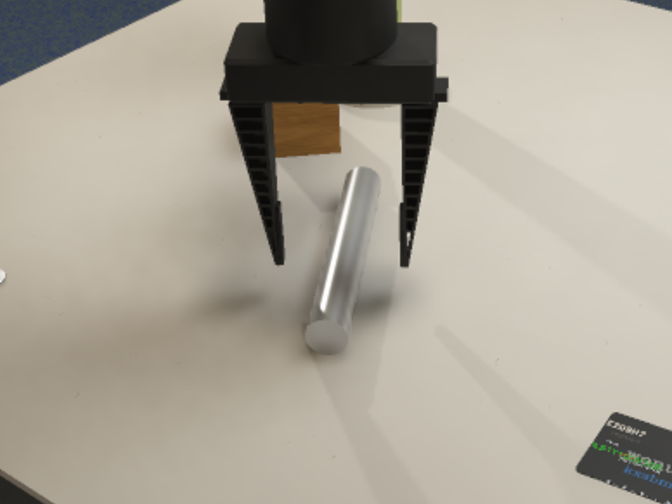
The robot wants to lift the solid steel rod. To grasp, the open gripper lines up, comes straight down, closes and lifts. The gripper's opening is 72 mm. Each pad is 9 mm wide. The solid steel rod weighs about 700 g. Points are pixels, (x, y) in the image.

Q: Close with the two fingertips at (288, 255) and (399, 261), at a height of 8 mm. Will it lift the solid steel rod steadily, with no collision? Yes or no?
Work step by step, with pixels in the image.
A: Way in: clear.
The fingers overlap it by 17 mm from their tips.
Width at the pads: 25 mm
Once gripped, the pads press on it head-on.
Weight: about 700 g
Center of mass: (346, 253), 1 mm horizontally from the middle of where it's gripped
The pads can hold that.
Answer: Yes
